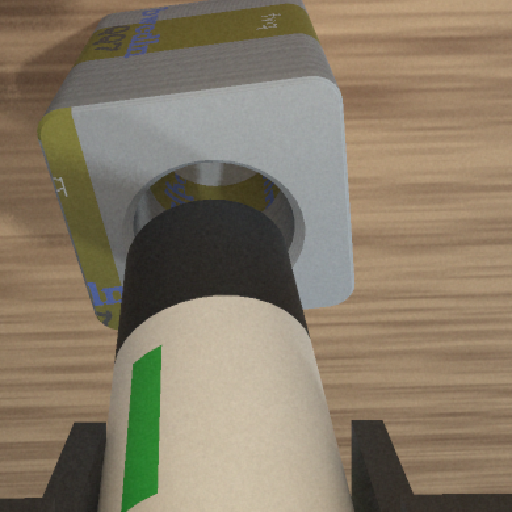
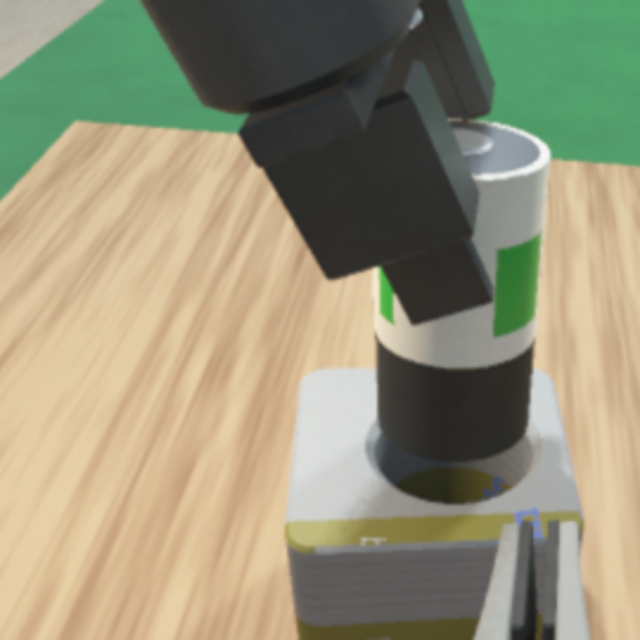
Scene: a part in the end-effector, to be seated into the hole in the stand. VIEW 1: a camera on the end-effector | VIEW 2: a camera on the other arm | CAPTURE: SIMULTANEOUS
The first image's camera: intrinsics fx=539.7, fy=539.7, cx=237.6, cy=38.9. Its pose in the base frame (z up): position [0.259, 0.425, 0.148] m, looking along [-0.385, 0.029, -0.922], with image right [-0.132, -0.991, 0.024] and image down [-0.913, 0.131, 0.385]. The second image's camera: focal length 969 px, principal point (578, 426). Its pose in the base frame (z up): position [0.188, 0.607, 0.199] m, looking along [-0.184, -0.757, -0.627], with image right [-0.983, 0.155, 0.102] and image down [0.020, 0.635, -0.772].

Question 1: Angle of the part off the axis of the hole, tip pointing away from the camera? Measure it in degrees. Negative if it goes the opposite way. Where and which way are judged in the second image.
-4.7

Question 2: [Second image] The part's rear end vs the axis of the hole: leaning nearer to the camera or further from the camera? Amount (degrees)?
further, 4.7°

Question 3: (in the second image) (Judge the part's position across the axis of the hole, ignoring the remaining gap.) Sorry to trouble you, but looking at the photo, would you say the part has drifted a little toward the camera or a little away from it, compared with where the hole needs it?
toward

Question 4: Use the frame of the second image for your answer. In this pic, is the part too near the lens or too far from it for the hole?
Too near

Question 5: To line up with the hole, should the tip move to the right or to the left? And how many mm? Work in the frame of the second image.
right, 0.4 mm

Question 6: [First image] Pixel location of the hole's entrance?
(214, 236)

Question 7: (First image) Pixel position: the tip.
(207, 263)

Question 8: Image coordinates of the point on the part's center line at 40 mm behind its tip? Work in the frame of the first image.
(223, 487)

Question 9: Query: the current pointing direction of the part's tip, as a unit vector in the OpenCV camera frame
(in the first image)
[-0.11, -0.38, 0.92]

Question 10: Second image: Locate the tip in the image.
(453, 418)

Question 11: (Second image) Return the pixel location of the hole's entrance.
(454, 443)

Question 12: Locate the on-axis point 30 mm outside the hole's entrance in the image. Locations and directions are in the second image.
(458, 333)

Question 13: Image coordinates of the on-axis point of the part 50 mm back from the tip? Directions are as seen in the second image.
(459, 202)

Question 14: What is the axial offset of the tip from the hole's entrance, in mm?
8.1 mm

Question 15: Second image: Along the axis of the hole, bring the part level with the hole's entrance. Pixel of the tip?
(453, 446)

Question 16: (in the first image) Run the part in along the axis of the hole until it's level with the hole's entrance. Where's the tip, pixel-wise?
(208, 235)
